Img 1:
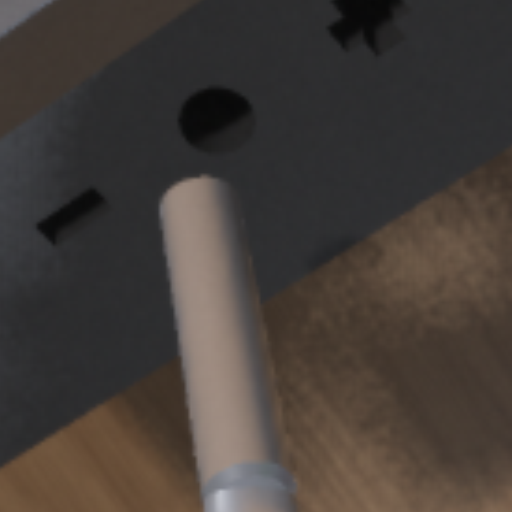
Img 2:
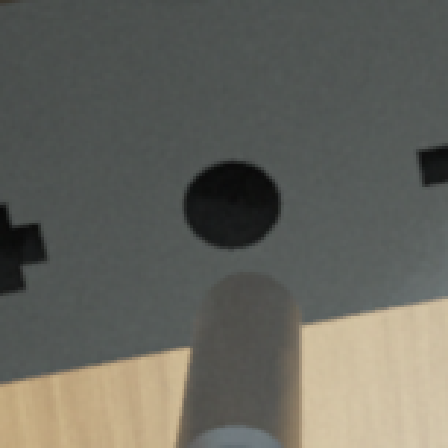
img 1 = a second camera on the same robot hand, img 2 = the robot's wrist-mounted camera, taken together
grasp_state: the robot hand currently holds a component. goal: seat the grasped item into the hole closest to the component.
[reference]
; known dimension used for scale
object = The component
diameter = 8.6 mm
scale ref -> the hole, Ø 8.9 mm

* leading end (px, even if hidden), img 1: (198, 200)
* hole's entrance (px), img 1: (217, 121)
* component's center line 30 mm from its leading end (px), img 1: (238, 432)
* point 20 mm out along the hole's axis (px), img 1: (212, 217)
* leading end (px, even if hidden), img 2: (248, 322)
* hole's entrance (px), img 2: (232, 205)
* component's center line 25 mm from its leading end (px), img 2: (239, 429)
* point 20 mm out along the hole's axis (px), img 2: (234, 328)
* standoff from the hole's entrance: 17.4 mm
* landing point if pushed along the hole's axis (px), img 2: (245, 215)
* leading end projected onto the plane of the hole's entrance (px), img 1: (204, 117)
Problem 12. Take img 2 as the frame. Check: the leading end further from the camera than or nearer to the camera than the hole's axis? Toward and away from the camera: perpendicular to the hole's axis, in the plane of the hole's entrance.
further
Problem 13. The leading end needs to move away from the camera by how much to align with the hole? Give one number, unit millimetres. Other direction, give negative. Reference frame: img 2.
-1.1
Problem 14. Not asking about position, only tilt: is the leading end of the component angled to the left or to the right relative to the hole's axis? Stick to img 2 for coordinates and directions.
right
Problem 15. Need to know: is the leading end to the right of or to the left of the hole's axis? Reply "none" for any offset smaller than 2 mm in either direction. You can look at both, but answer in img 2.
none
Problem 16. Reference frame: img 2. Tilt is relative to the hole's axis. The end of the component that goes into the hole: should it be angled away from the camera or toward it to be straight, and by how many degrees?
Toward the camera, 15.1°
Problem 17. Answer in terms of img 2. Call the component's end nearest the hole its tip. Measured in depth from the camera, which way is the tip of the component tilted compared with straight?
Away from the camera
